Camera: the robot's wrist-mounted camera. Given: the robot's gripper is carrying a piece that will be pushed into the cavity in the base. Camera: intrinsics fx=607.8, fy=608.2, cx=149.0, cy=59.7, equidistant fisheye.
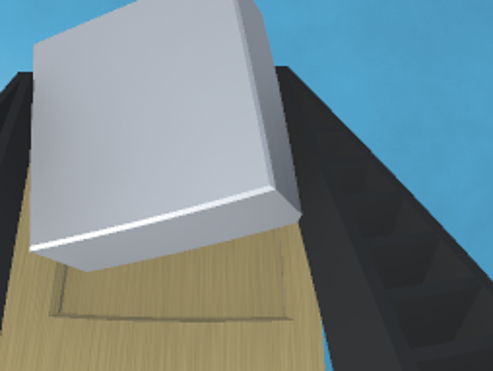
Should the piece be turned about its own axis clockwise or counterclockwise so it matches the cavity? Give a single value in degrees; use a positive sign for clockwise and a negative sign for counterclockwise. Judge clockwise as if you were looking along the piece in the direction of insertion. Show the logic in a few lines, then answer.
Across its leading end, its midline runs from (87, 170) to (281, 109)
Matched to the cavity, that would run from (87, 163) to (282, 118)
So it's rolled about 5° counterclockwise
Answer: 5
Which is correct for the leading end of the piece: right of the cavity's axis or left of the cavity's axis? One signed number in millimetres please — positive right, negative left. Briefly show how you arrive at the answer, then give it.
Leading end at (178, 142), cavity at (174, 216)
Gap along the axis ≈ 28.3 mm
Pushed straight in, it lands at (184, 203)
Its miss has a component of 11.1 px right
Scale that way ≈ 3.54 px/mm
Offset = 11.1 / 3.54 = 3.1 mm
Answer: 3.1
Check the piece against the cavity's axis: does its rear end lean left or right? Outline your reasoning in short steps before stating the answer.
Leading end at (178, 142)
20 mm back along its center line: (139, 110)
If it were straight, that would be at (173, 88)
The difference has a component of 36.4 px left
At about 4.49 px/mm, that's 36.4 / 4.49 = 8.1 mm
Its rear end leans asin(8.1 / 20) = 24° that way, so its leading end points right
Answer: left
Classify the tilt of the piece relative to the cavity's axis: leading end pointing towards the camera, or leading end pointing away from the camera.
away
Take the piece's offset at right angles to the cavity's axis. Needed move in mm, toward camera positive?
4.2 mm
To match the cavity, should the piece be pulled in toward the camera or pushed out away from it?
Pulled in
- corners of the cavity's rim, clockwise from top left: (83, 134), (273, 132), (286, 313), (56, 310)
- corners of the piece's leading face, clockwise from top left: (84, 84), (260, 19), (303, 218), (91, 269)
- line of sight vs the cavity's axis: 31 degrees
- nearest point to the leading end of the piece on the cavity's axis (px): (167, 157)
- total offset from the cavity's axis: 5.2 mm
